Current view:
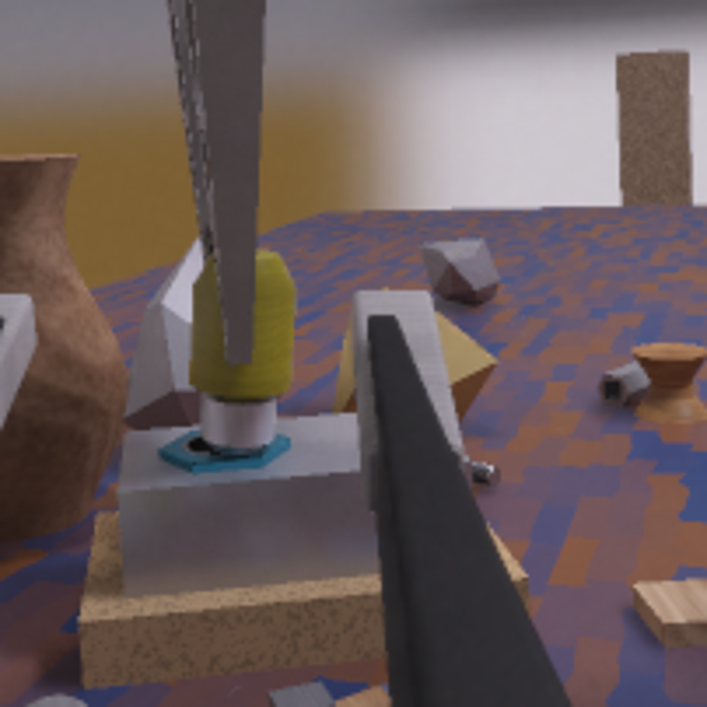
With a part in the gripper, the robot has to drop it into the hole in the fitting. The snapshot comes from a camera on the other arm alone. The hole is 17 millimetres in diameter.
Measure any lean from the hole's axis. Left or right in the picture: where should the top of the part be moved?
Left
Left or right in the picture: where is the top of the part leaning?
Right
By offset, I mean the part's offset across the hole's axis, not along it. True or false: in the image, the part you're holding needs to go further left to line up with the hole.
True
